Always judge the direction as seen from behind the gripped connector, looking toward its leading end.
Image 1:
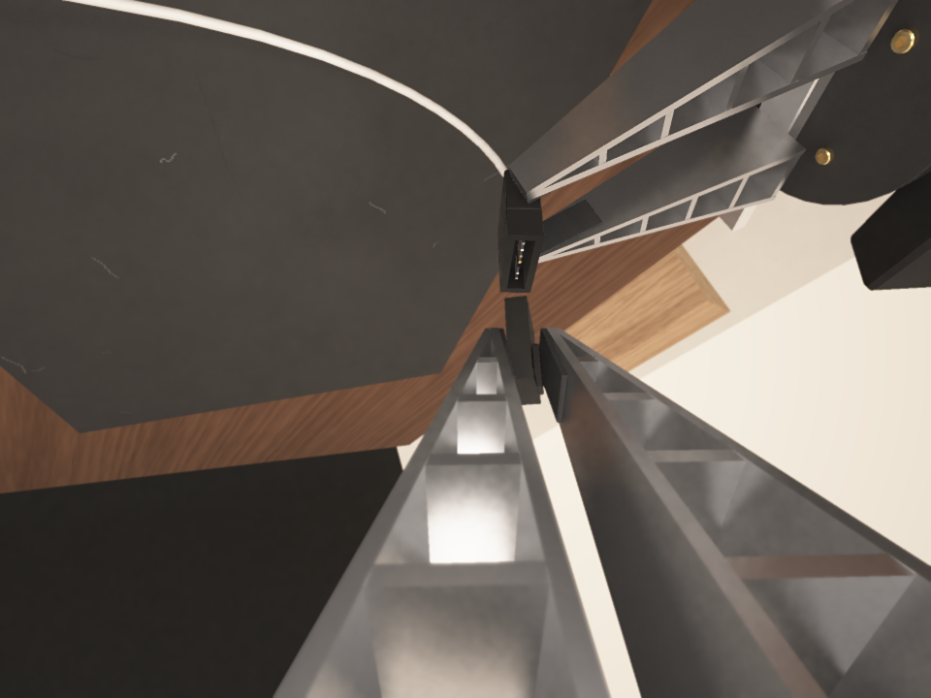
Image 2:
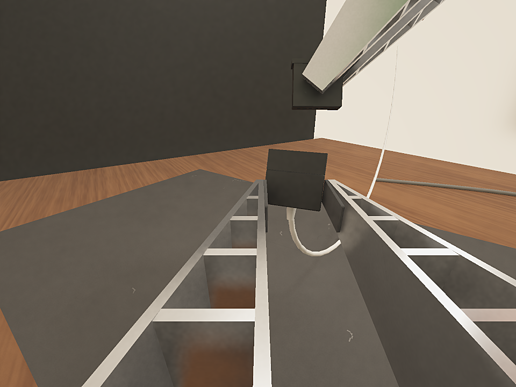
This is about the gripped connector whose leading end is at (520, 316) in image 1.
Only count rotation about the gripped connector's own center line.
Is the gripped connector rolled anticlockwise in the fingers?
Yes

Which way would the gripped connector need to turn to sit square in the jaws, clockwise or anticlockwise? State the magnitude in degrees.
14° clockwise
